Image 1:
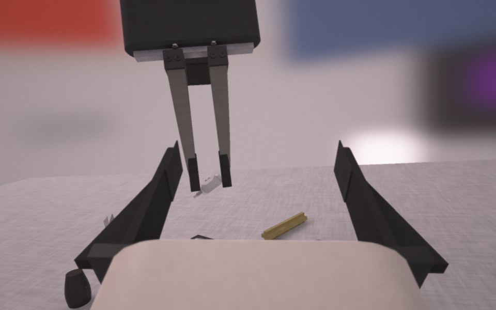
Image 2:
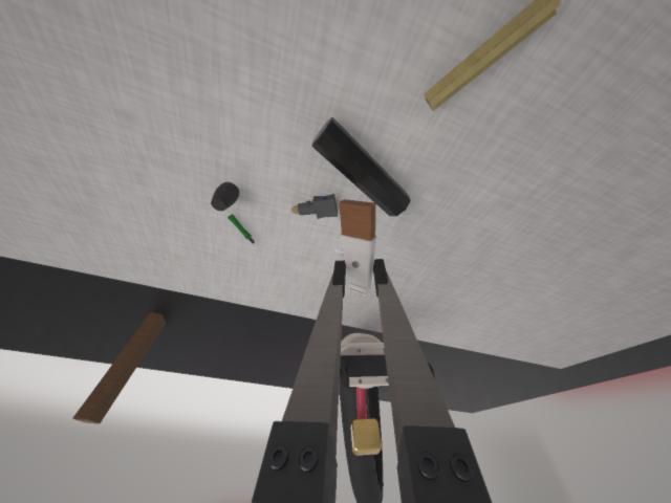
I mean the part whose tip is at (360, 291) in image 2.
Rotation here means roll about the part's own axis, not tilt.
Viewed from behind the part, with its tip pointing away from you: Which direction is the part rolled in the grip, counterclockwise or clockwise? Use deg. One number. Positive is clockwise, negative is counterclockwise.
30
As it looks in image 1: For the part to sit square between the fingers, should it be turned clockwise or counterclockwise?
Clockwise
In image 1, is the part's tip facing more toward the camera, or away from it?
Toward
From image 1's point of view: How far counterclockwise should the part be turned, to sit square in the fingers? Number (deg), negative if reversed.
-30
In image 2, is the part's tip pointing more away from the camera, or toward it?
Away
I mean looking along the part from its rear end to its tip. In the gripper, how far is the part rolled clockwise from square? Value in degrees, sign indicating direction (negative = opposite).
30
